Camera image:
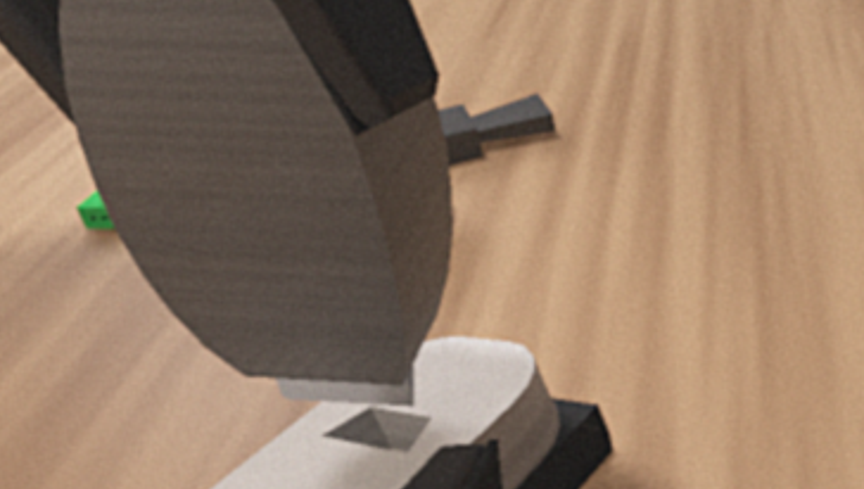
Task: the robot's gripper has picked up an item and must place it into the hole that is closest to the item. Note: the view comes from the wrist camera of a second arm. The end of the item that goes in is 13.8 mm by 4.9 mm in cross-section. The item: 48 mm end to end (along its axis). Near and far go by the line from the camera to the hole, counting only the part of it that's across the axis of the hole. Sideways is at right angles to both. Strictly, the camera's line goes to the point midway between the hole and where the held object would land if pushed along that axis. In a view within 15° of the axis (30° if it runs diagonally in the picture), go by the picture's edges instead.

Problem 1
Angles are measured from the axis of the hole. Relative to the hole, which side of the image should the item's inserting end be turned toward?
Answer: Right
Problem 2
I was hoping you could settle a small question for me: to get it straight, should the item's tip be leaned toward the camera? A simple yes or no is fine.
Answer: Yes
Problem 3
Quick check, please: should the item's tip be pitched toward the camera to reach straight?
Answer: Yes
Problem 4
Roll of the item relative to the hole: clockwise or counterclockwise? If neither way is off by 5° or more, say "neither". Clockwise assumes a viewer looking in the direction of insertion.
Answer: counterclockwise
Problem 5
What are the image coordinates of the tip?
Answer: (359, 385)
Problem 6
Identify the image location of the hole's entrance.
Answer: (381, 427)
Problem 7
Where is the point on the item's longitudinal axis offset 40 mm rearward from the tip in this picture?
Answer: (239, 33)
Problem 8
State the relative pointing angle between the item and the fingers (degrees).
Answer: 32°
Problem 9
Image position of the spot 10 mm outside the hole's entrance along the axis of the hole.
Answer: (340, 350)
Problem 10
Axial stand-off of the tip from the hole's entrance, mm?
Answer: 5.5 mm
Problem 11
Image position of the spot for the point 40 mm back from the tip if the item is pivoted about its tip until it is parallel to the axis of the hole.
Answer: (163, 16)
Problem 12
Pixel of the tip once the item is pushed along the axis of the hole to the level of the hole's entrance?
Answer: (381, 428)
